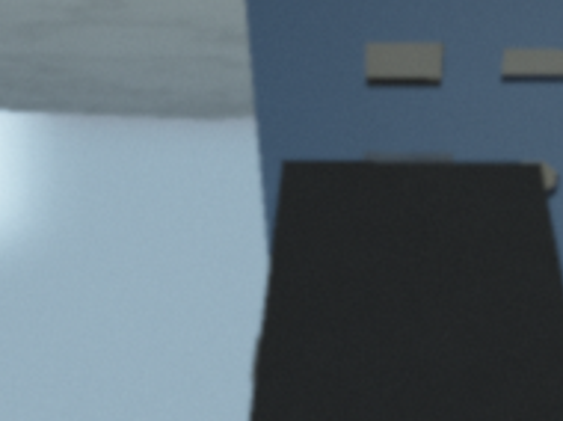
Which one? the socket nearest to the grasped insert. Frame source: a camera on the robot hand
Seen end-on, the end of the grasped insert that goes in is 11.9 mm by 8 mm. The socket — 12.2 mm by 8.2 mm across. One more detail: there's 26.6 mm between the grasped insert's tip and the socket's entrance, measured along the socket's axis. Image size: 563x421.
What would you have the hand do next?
It's lined up and straight, so slide it straight in.

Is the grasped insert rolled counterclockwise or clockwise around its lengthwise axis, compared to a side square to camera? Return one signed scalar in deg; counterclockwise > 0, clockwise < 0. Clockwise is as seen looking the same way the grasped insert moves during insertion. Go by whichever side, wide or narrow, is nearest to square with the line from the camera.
-3

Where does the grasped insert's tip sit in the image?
(407, 173)

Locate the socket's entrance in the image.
(404, 65)

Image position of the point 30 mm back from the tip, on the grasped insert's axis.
(412, 345)

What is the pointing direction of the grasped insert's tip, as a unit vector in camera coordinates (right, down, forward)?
[0.03, -0.63, 0.78]

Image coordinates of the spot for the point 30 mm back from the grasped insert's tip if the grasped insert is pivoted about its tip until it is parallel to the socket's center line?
(412, 345)

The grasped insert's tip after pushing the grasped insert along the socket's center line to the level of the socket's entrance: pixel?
(404, 65)
